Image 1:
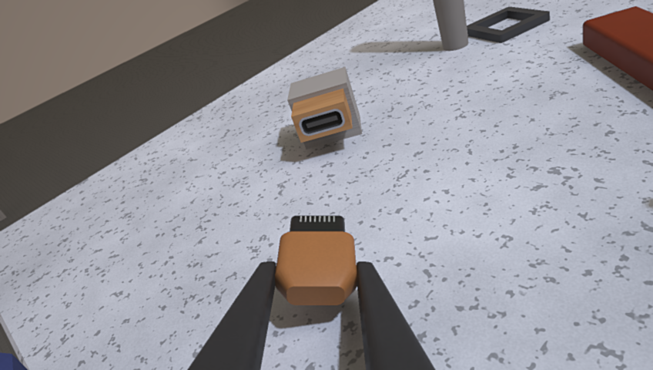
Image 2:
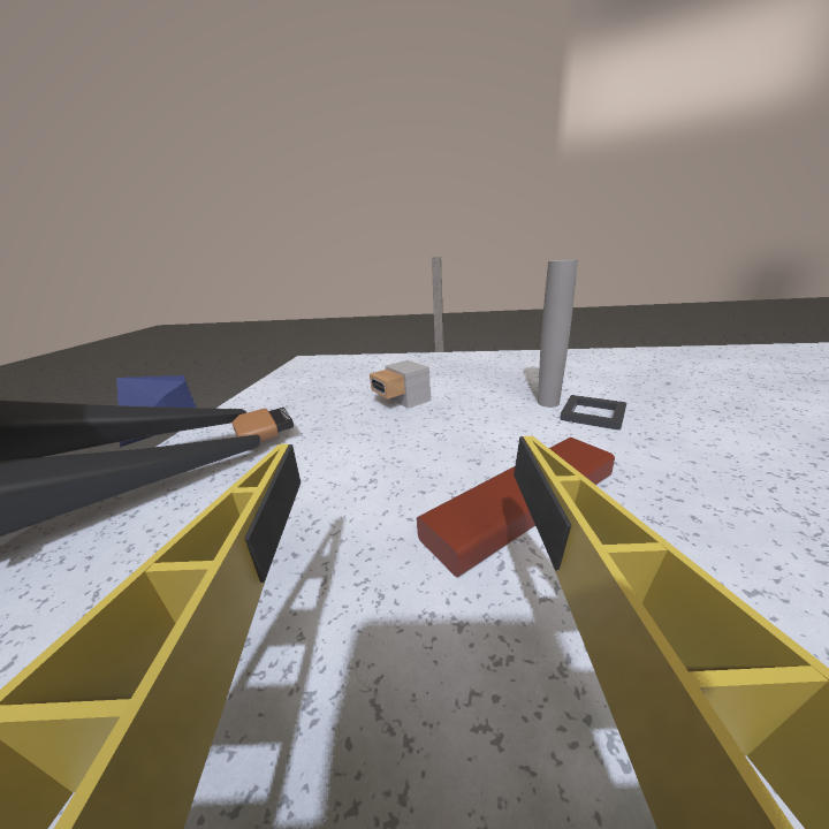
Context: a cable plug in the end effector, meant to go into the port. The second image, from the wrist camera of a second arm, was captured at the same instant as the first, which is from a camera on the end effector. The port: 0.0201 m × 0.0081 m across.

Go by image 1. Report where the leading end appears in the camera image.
(317, 223)

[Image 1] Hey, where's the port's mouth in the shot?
(321, 122)

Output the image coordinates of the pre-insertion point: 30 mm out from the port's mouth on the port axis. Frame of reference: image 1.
(320, 152)

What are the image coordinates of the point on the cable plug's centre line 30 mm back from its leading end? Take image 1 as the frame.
(316, 281)

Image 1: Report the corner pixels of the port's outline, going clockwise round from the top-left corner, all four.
(299, 121), (339, 109), (343, 124), (305, 135)

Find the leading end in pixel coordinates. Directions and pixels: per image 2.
(288, 417)

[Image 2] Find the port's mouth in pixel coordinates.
(378, 386)

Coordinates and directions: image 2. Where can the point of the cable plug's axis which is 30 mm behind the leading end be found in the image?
(245, 429)

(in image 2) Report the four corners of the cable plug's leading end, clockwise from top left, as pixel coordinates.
(283, 405), (293, 420), (294, 428), (284, 413)

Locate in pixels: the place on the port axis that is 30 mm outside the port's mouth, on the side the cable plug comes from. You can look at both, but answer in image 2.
(344, 395)

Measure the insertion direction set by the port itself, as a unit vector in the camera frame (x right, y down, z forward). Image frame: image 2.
[0.82, -0.29, 0.50]

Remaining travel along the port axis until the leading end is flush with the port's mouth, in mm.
74 mm

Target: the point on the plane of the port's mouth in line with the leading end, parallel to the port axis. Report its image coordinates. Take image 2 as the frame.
(377, 390)

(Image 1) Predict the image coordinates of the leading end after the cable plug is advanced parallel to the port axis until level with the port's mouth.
(321, 131)

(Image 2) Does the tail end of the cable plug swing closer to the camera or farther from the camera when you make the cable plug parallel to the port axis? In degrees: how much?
Farther, 1°

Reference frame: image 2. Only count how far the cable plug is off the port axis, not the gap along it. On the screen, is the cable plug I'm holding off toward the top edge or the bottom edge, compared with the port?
bottom

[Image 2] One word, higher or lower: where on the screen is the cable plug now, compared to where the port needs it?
lower

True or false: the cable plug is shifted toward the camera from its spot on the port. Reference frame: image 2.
False

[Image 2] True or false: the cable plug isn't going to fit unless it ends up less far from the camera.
True

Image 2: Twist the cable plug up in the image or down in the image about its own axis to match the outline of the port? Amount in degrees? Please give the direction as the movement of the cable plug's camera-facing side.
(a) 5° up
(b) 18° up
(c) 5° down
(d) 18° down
b

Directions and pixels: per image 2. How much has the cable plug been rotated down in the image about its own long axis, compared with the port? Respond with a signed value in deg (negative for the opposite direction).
18
